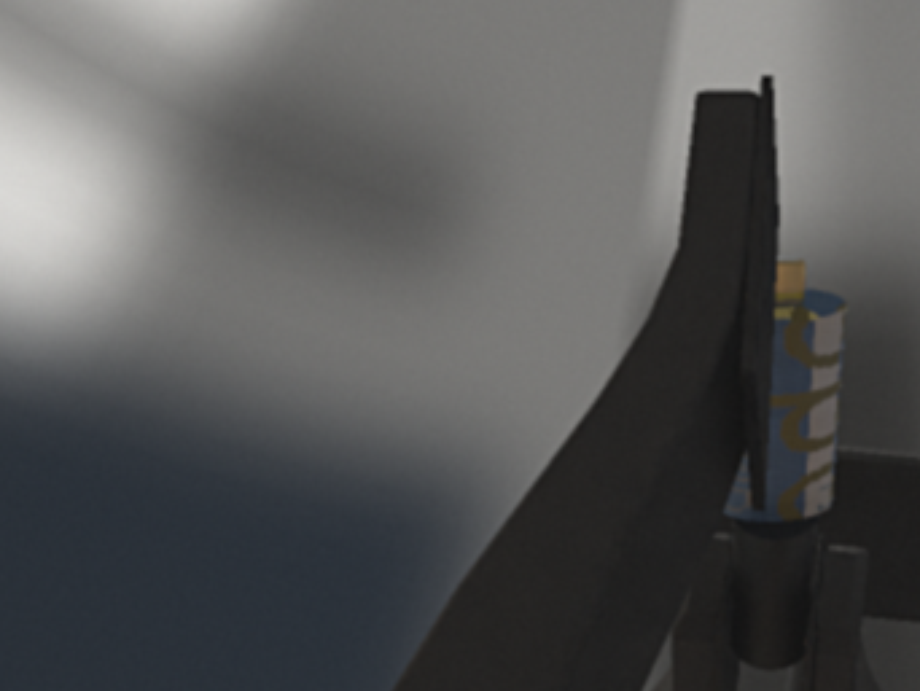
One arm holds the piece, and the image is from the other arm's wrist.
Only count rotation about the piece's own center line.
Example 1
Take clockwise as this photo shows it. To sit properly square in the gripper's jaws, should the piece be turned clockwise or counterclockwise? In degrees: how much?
Clockwise, 11 degrees
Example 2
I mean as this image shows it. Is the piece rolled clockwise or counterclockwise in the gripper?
Counterclockwise
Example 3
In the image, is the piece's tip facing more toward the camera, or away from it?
Toward
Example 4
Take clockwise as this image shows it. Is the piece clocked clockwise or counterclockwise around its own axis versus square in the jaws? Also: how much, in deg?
Counterclockwise, 11 degrees
